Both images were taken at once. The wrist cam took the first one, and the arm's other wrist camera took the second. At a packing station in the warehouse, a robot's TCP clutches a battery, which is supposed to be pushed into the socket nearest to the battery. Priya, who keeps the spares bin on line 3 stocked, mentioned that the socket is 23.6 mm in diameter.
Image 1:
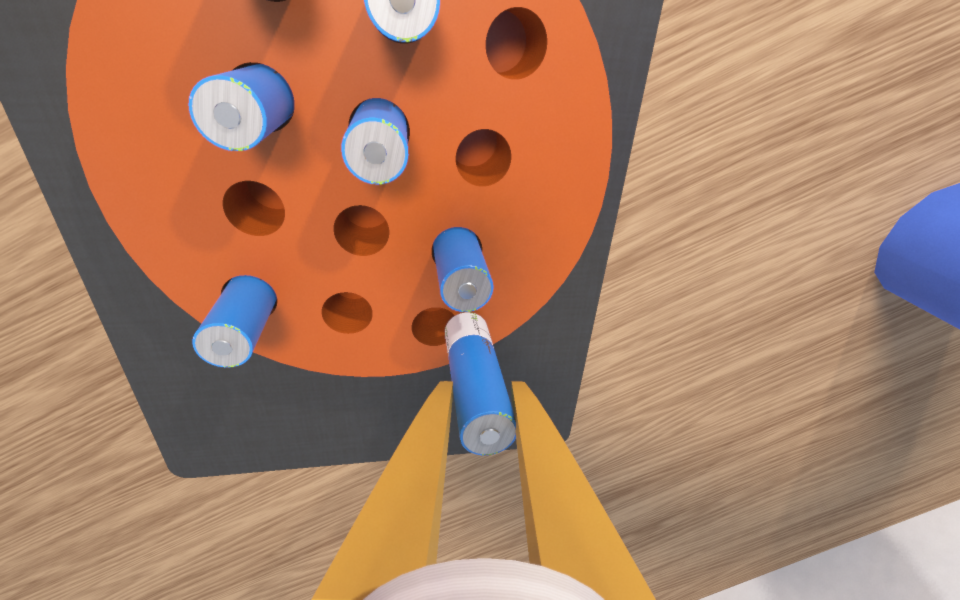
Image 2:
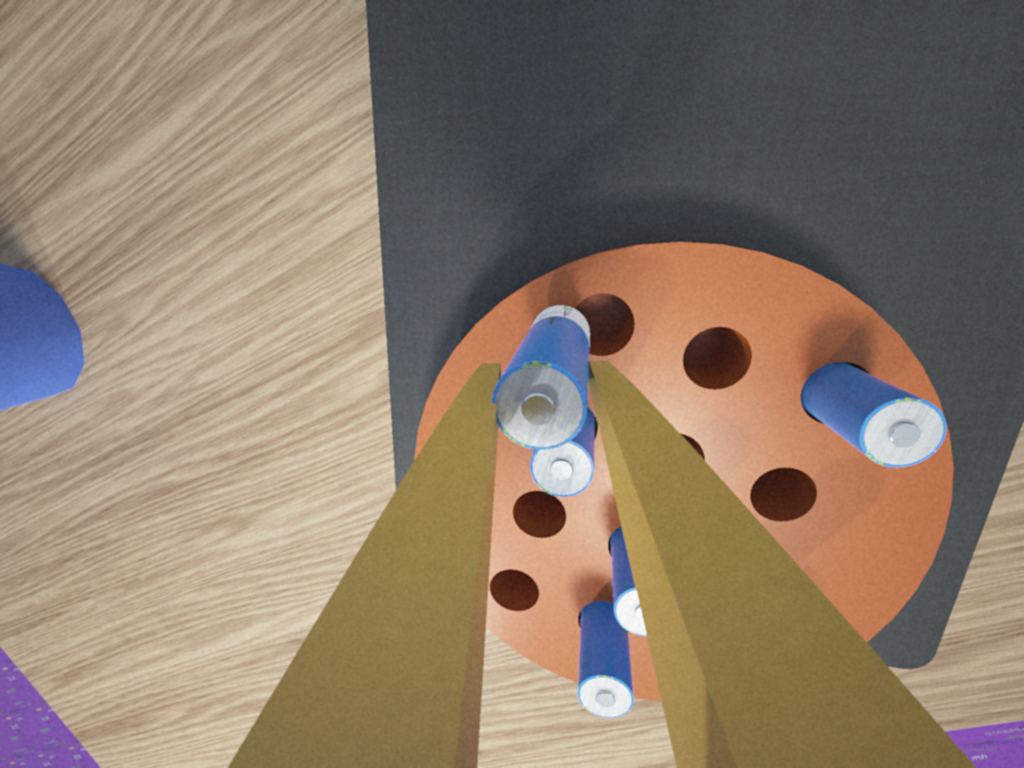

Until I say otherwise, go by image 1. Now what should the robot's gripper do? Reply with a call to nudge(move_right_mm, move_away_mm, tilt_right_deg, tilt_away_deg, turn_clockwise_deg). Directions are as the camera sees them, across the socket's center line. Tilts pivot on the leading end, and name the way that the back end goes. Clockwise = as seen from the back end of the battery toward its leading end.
nudge(-14.9, 0.3, 0, 3, 0)

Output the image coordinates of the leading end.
[466, 330]

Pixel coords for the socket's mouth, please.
[435, 327]

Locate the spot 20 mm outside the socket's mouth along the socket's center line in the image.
[437, 351]

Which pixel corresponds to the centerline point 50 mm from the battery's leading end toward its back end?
[481, 397]

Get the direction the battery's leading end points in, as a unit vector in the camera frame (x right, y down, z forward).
[-0.14, -0.47, 0.87]

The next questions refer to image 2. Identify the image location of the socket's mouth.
[602, 325]

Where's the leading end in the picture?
[560, 334]

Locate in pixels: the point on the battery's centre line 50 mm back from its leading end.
[547, 378]

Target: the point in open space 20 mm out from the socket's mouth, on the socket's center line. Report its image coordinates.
[602, 335]

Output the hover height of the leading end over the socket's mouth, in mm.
8.1 mm

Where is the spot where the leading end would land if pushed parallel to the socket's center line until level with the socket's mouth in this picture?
[562, 330]

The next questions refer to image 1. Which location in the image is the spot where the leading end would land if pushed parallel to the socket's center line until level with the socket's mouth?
[464, 321]

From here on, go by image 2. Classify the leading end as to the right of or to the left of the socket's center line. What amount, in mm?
Left, 14.8 mm
